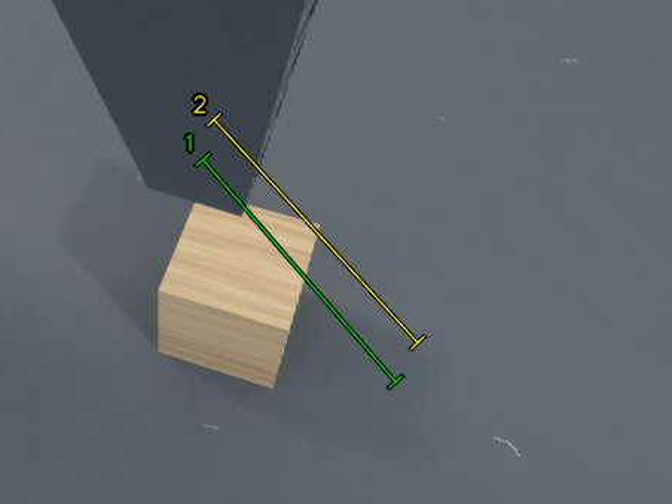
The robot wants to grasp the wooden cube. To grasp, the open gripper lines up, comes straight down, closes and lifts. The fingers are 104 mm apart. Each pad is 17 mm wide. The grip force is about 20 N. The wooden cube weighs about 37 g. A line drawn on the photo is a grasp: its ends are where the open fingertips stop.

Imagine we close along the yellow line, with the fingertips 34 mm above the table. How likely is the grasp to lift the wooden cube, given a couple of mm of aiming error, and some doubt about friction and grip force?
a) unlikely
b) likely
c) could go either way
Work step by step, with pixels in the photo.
Open fingertips: [214, 119] and [417, 342]
Way in: clear.
The fingers overlap it by 5 mm from their tips.
They meet a corner or a slope.
That's too steep for friction to hold.
Answer: a
